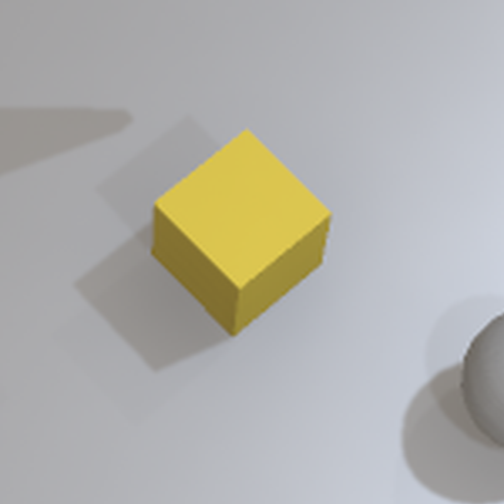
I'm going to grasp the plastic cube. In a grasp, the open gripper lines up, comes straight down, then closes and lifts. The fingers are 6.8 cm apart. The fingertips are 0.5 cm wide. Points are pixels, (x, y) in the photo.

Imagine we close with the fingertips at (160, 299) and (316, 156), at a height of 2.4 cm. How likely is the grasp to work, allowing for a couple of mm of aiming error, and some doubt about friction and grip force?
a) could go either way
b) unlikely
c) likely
c
